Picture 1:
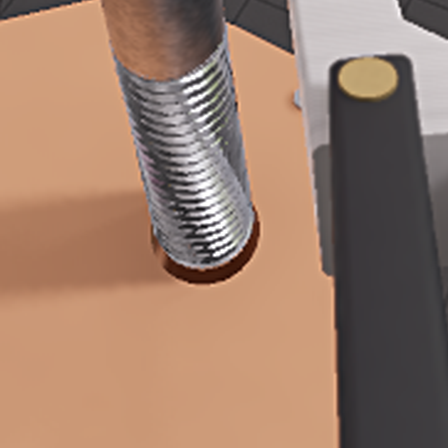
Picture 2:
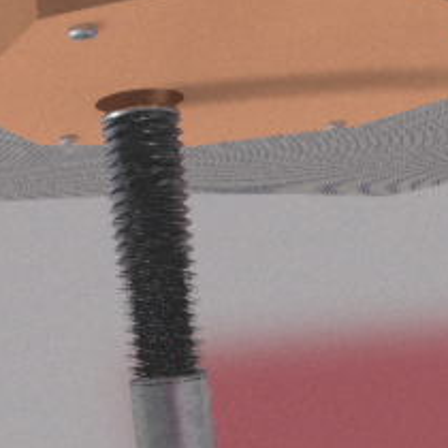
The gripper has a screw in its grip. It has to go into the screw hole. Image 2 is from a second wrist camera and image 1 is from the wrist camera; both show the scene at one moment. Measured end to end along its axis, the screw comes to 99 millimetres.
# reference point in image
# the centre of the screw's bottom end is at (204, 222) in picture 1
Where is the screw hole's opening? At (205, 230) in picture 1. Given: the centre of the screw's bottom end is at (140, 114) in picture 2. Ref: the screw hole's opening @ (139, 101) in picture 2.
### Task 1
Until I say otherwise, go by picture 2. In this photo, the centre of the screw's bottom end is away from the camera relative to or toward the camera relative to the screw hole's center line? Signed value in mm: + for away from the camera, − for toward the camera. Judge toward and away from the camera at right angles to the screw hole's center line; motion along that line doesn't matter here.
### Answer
-0.1
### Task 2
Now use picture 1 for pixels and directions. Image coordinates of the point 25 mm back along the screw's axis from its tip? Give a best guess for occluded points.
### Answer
(187, 136)
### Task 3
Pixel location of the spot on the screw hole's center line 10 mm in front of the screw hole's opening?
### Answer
(199, 197)
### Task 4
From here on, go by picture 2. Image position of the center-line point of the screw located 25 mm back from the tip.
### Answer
(153, 239)
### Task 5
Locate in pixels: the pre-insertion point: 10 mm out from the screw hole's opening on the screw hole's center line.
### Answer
(144, 150)
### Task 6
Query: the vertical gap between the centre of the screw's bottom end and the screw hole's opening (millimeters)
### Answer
2.6
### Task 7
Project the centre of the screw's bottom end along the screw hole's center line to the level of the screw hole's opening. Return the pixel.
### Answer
(139, 101)
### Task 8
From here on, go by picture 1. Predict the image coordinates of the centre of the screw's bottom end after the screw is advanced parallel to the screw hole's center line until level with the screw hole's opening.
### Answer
(205, 230)
